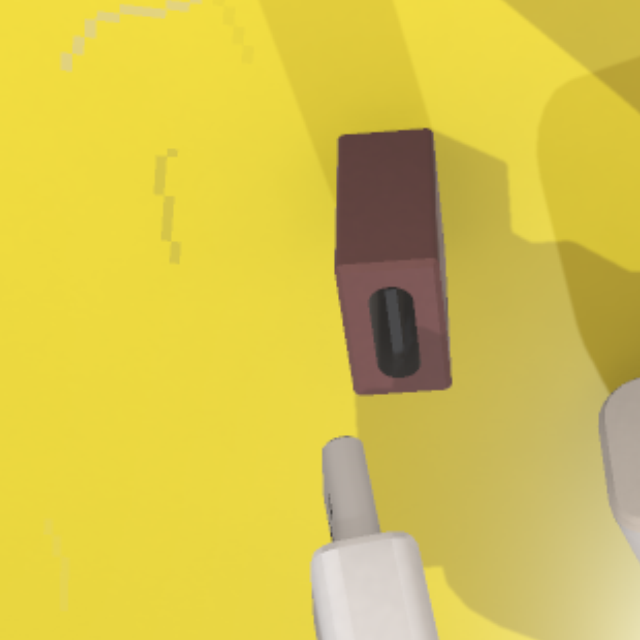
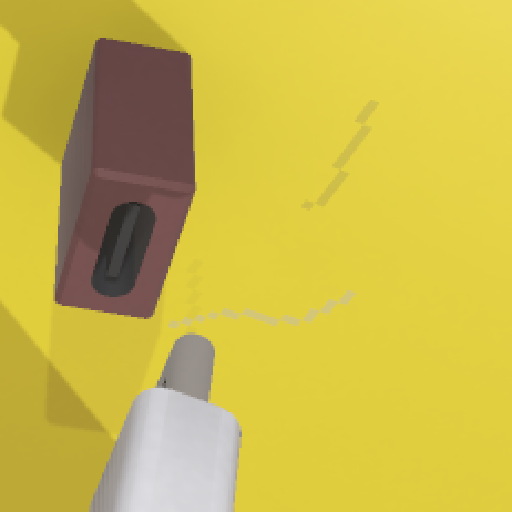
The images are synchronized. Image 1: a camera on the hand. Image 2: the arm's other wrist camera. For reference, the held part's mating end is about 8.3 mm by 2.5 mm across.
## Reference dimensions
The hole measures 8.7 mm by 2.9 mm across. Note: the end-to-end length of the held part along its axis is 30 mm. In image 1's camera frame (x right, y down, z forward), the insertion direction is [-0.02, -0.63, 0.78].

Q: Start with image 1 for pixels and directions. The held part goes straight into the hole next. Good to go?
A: No. Tilt the held part's tail end 11° to the left and 10° nearer to the camera, pivoting on its leading end. Turn it 5° anticlockwise, as seen from its tail end. Move the held part 3.4 mm to the right and 0.6 mm nearer to the camera. Then slide it straight in.
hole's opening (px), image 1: x=395, y=333
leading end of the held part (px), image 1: x=342, y=468
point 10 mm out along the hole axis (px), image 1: x=397, y=454
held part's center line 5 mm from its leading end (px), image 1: x=356, y=543
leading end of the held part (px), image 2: x=177, y=386
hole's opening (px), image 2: x=123, y=250
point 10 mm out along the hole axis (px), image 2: x=121, y=372
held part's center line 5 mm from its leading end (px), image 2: x=169, y=441
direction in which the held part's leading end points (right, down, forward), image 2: [0.13, -0.37, 0.92]
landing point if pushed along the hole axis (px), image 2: x=175, y=256
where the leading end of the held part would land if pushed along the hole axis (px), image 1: x=344, y=340
